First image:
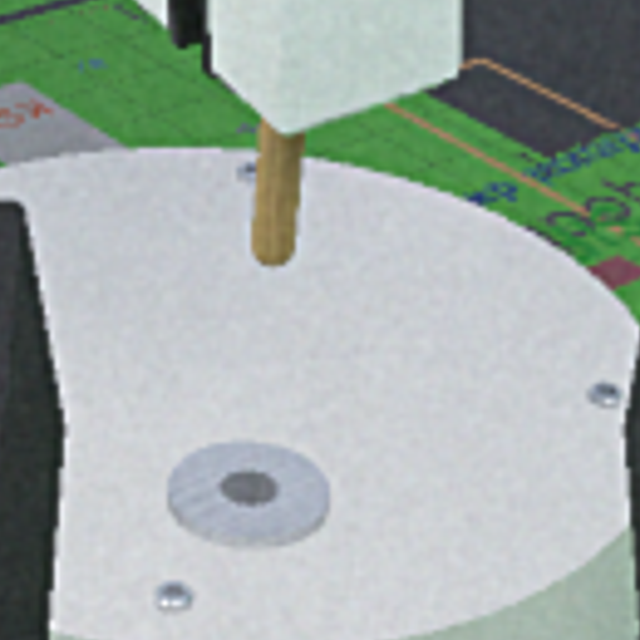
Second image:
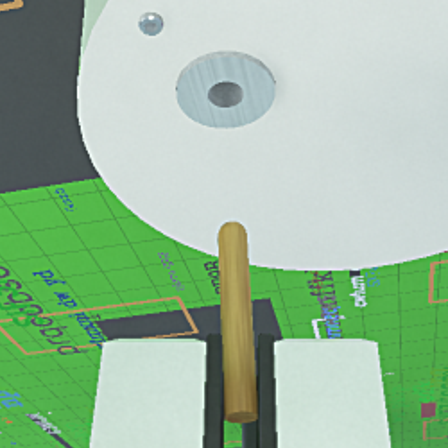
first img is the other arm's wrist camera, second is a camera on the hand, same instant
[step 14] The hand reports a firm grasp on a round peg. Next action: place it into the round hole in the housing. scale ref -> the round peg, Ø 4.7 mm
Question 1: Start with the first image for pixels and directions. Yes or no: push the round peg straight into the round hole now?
Yes. It's lined up and straight, so slide it straight in.
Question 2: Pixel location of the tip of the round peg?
(271, 264)
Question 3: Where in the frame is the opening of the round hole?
(249, 488)
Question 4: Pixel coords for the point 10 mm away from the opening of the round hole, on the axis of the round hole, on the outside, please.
(255, 410)
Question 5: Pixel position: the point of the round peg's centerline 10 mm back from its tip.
(278, 179)
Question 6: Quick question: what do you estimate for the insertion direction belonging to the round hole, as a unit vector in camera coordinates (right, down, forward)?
[-0.08, 0.91, 0.40]
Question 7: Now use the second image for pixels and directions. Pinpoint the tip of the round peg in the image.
(231, 223)
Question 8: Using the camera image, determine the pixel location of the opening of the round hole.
(225, 94)
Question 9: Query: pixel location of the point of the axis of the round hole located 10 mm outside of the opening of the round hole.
(227, 137)
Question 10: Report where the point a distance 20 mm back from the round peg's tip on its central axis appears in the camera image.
(237, 334)
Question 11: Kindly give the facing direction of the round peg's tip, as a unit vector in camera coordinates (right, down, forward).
[-0.05, -0.86, 0.51]
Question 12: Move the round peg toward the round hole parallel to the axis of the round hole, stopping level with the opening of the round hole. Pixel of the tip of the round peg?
(226, 97)
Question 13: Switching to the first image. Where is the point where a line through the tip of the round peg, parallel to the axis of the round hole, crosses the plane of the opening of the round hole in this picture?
(254, 486)
